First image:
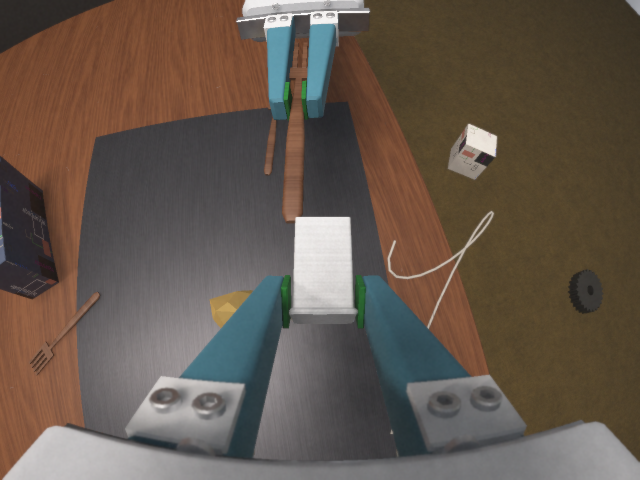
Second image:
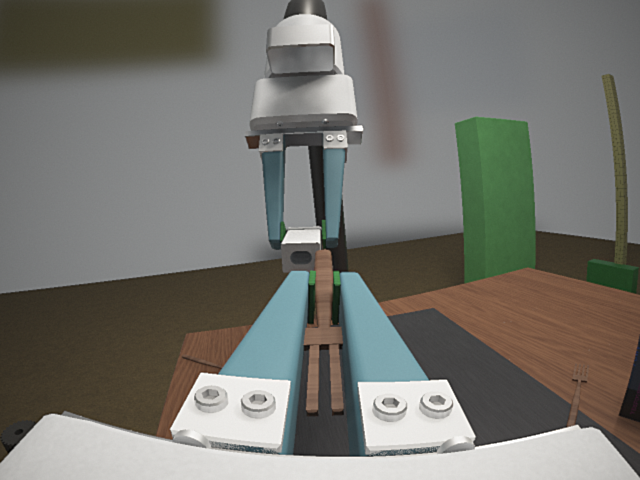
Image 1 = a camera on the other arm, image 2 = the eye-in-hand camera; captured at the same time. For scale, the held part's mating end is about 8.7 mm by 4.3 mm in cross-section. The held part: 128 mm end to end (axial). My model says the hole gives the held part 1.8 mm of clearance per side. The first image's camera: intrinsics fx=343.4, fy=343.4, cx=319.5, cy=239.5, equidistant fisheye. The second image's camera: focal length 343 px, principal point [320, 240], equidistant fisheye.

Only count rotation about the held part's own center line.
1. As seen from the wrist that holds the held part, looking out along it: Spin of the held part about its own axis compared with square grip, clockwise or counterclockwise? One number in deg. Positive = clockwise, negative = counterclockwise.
-4
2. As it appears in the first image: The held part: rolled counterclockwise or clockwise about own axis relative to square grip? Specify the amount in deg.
4° clockwise
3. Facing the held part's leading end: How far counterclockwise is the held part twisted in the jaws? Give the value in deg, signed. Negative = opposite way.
-4
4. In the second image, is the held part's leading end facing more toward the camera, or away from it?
away
